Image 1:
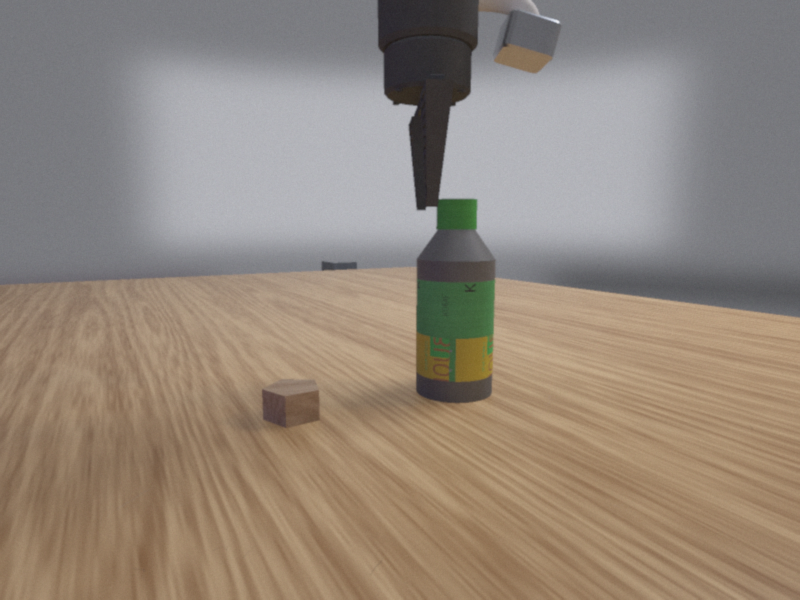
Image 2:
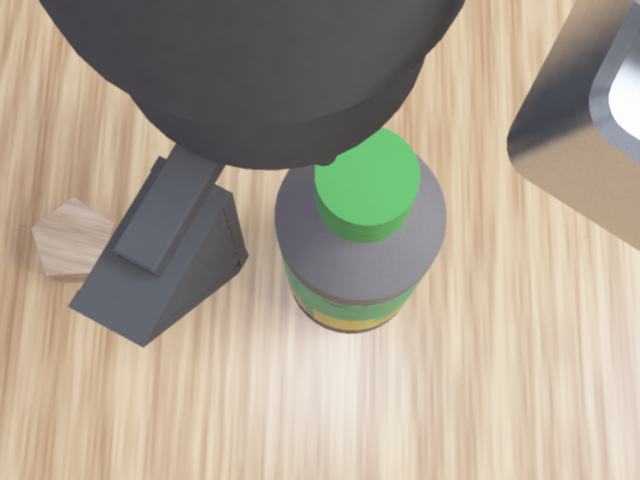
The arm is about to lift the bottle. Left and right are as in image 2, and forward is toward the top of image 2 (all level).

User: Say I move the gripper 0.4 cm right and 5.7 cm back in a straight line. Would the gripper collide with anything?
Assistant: Yes
